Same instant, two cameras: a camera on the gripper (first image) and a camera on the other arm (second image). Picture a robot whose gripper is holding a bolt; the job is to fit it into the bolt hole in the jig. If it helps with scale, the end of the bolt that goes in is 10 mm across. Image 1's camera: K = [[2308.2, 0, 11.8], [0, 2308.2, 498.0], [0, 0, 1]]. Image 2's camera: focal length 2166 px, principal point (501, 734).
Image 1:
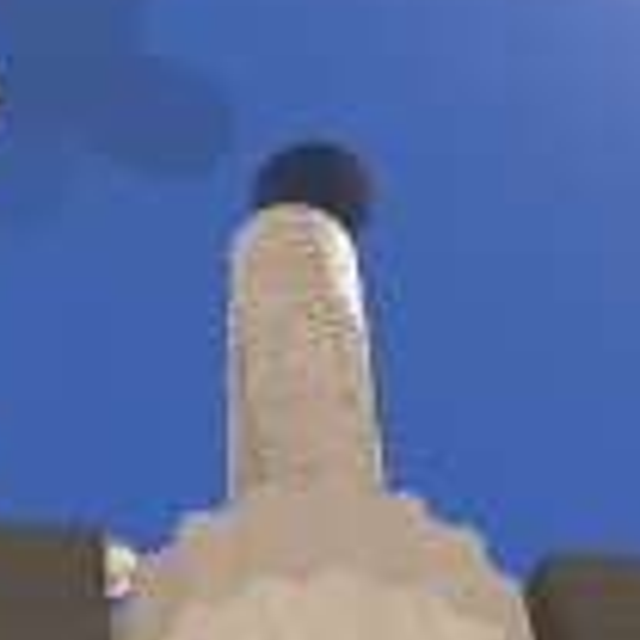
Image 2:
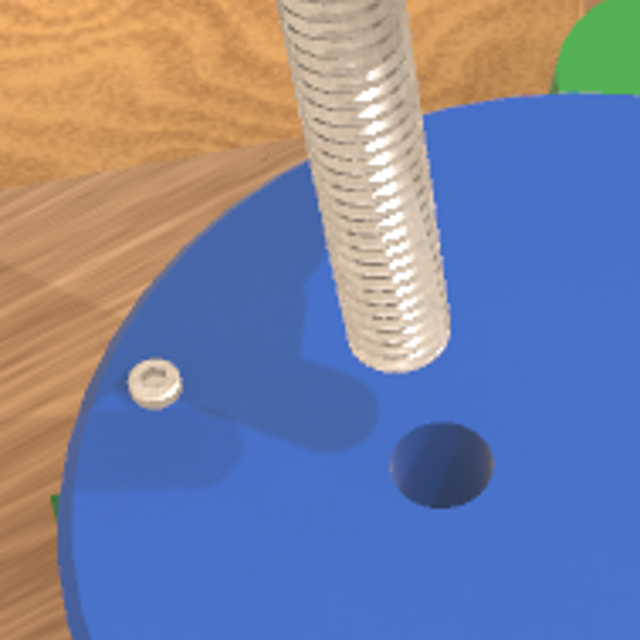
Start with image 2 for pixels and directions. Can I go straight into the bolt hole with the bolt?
Not yet. Swing the bolt's back end 4° right, pivoting on its leading end. Move the bolt 3 mm right and 3 mm closer to the camera. Then push it straight in.
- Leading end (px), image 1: (291, 262)
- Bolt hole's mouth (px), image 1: (311, 200)
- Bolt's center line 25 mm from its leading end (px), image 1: (300, 413)
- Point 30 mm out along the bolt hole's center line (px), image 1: (351, 367)
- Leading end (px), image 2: (399, 333)
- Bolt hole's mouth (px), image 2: (441, 465)
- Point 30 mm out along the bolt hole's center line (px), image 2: (431, 273)
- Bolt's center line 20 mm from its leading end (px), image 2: (373, 186)
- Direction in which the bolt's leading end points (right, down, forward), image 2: [0.07, 0.47, 0.88]
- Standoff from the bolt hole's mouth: 18 mm
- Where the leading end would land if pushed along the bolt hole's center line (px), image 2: (408, 442)
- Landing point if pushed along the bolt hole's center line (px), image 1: (271, 170)
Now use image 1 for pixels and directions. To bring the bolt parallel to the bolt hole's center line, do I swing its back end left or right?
Right
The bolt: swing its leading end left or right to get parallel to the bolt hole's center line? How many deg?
3° left
